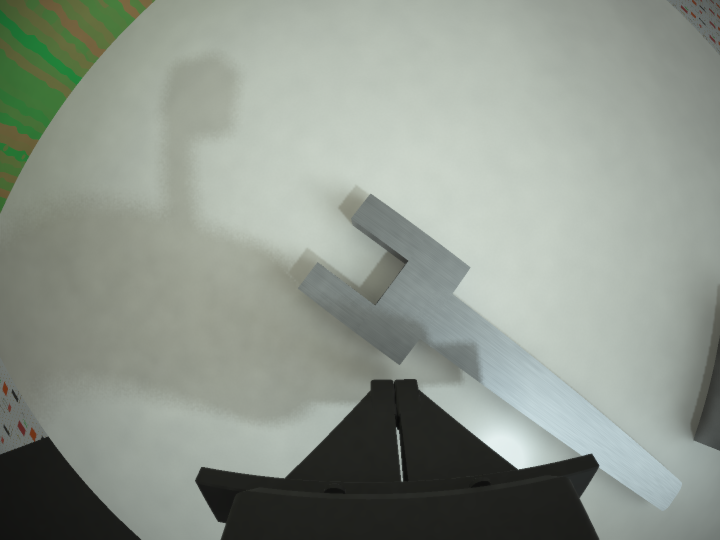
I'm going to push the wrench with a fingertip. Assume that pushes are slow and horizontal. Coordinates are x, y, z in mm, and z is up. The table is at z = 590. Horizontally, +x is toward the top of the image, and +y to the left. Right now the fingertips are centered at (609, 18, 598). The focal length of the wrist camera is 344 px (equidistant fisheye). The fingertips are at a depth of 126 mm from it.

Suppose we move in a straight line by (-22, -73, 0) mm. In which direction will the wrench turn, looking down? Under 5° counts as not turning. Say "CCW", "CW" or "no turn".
no turn
